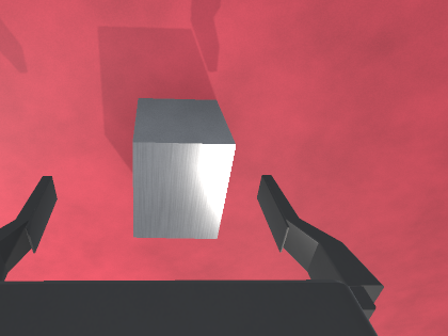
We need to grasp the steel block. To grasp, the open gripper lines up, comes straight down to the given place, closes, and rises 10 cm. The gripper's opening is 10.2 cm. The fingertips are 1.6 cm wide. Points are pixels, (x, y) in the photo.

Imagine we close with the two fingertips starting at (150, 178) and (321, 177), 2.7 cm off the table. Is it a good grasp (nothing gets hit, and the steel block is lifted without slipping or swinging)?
No.
